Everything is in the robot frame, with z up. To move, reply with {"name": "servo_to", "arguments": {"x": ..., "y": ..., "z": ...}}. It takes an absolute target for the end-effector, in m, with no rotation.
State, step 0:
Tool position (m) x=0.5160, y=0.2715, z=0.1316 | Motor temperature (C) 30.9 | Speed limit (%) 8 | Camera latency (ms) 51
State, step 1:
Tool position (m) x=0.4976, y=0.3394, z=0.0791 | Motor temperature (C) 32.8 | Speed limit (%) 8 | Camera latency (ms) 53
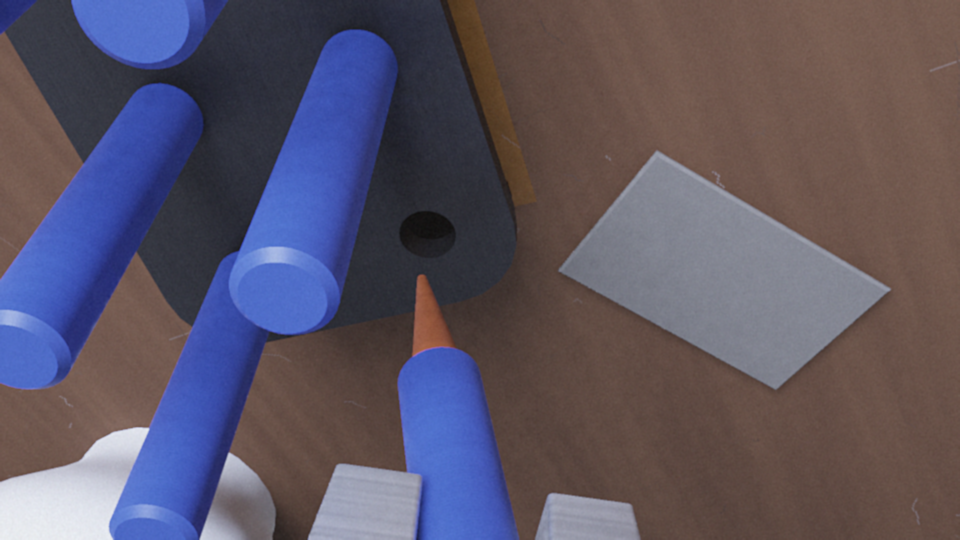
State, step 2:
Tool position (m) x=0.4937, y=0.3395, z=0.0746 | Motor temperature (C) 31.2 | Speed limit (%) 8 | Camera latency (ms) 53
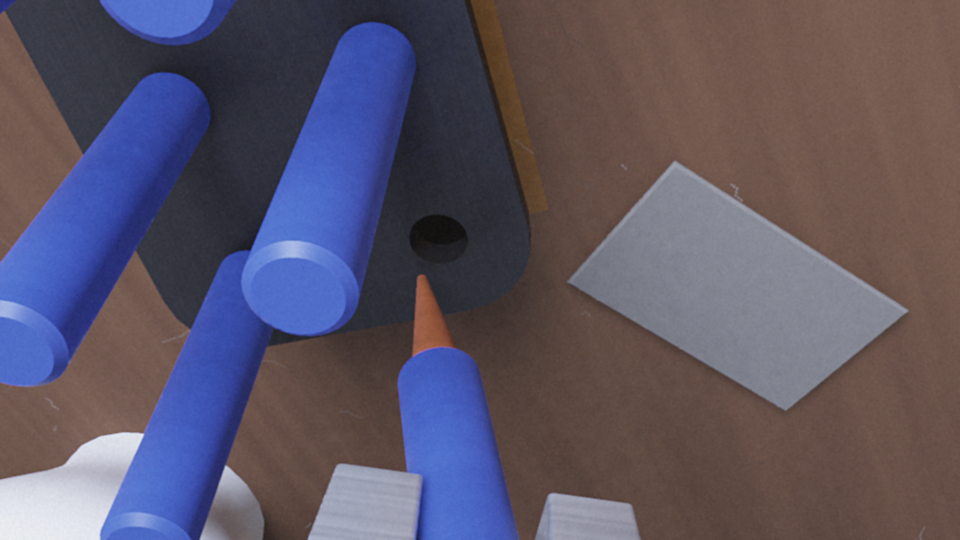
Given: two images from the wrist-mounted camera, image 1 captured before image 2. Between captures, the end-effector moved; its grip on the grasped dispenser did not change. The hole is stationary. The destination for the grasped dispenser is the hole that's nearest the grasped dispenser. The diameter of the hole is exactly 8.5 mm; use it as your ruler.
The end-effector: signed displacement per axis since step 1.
x=-0.0039, y=0.0001, z=-0.0045
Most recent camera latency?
53 ms
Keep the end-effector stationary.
{"name": "servo_to", "arguments": {"x": 0.4937, "y": 0.3395, "z": 0.0746}}
